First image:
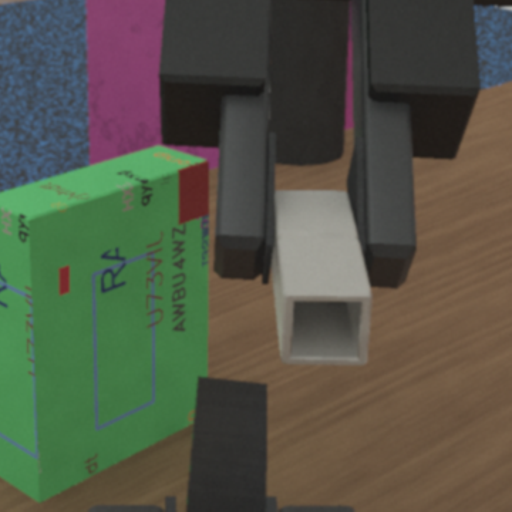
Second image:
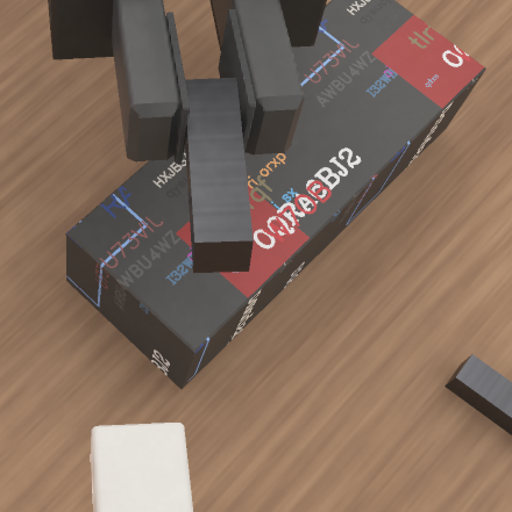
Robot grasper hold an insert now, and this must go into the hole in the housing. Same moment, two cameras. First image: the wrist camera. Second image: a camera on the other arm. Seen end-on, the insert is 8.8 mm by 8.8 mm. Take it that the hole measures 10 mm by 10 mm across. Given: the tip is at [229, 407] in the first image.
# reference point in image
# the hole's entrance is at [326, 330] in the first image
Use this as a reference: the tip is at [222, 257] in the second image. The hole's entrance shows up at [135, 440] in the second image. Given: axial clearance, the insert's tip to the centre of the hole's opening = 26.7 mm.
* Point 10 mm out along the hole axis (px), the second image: [130, 377]
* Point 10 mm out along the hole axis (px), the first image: [332, 371]
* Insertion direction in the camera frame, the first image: [0.05, -0.42, 0.90]
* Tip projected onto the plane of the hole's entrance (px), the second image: [245, 418]
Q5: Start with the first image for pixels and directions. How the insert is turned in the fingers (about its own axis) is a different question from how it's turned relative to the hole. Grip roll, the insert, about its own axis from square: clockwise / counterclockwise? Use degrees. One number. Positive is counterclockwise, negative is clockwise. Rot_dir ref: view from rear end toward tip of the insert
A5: -4
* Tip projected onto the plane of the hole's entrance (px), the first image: [225, 293]
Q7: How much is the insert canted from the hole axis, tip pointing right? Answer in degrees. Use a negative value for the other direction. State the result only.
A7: 3
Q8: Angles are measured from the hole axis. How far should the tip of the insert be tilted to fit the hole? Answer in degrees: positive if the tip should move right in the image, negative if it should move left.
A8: -3°
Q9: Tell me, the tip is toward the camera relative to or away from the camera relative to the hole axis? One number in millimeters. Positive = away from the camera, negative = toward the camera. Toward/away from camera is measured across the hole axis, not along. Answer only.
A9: -8.1
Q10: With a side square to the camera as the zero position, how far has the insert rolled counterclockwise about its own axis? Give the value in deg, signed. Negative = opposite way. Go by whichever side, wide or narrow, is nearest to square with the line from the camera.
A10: -3
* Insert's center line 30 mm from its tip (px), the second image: [210, 108]
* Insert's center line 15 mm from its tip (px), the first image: [225, 489]
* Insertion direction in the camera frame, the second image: [0.05, 0.85, -0.52]
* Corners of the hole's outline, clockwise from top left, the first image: [293, 301], [362, 302], [357, 358], [291, 357]
